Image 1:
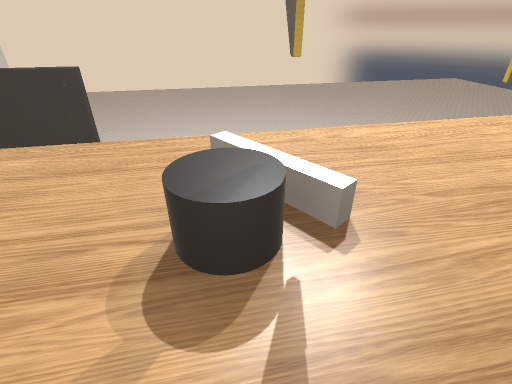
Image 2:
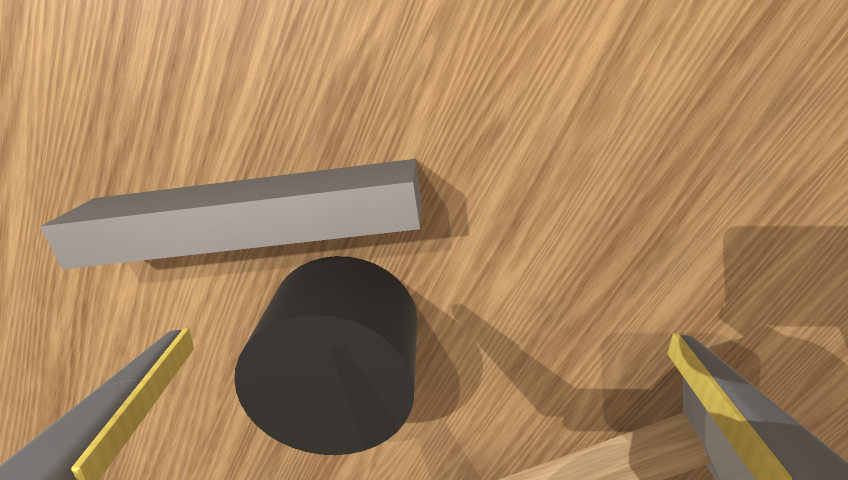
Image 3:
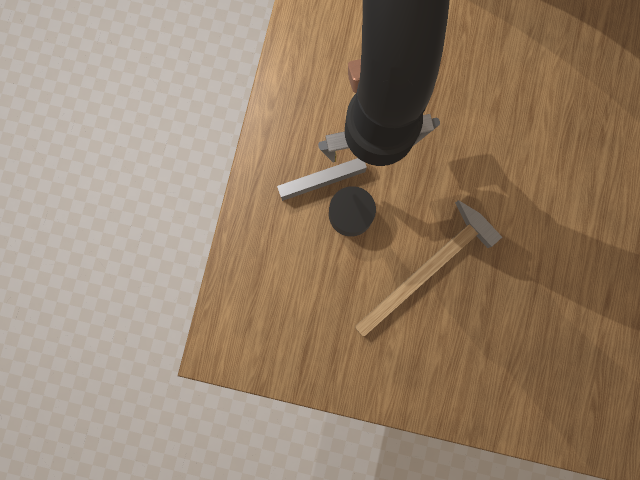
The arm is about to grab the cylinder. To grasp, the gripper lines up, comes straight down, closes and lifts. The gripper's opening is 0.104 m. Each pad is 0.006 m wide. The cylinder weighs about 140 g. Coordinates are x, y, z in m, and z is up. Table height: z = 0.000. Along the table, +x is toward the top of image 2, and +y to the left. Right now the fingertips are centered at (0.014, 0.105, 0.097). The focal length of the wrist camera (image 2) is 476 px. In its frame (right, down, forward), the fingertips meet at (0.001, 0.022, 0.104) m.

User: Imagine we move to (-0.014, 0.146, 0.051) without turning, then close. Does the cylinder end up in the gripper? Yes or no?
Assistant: No

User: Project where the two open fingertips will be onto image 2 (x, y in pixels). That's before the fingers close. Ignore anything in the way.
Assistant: (150, 322) and (463, 325)

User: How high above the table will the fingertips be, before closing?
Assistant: 0.051 m

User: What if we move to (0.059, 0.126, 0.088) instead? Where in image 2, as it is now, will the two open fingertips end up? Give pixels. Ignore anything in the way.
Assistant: (62, 122) and (588, 125)

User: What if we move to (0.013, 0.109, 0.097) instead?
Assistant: (173, 339) and (649, 344)

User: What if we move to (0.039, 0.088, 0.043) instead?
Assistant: (315, 160) and (662, 162)

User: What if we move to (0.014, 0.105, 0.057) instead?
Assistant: (254, 255) and (606, 258)

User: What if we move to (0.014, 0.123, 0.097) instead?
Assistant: (109, 337) and (584, 342)
